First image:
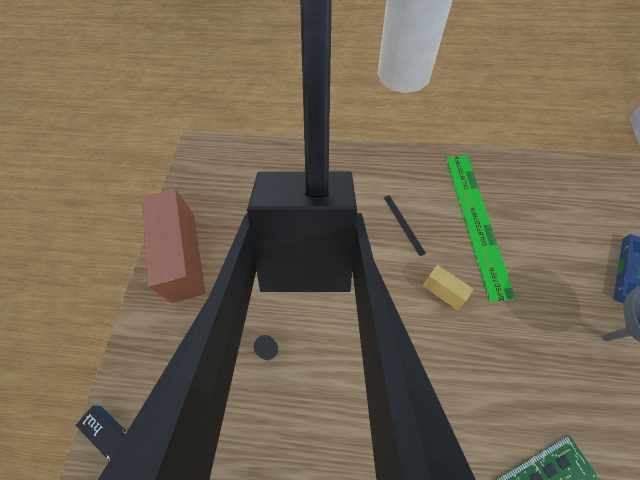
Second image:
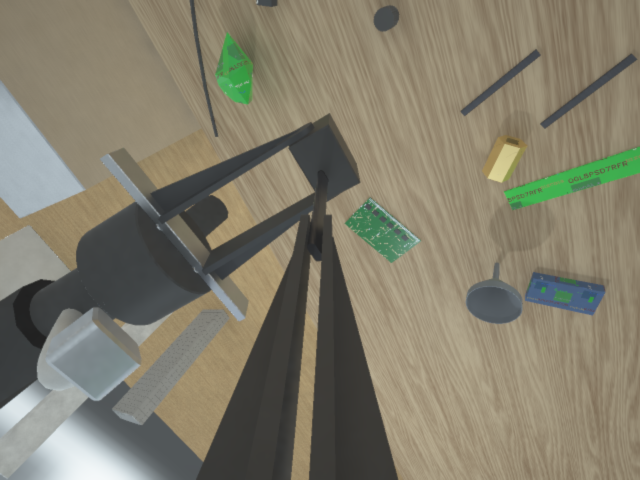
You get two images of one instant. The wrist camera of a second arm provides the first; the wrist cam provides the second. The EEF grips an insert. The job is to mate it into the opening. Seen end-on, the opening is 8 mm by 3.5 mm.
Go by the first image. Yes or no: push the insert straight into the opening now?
Yes. It's lined up and straight, so push it straight in.
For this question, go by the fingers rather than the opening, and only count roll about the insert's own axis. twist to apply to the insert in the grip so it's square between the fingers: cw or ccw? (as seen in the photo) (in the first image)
cw
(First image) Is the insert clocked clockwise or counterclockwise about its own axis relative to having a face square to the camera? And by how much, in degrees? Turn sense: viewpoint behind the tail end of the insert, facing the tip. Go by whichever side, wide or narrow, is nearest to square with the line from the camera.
1° clockwise
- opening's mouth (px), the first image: (316, 193)
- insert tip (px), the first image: (317, 193)
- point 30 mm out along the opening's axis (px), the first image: (316, 105)
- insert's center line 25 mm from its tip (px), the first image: (316, 122)
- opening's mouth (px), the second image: (323, 177)
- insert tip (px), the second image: (323, 177)
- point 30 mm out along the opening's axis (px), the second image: (321, 196)
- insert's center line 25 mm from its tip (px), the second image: (321, 193)
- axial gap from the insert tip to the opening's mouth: 0 mm
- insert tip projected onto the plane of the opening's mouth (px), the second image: (323, 177)
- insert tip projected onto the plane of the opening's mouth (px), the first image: (317, 193)
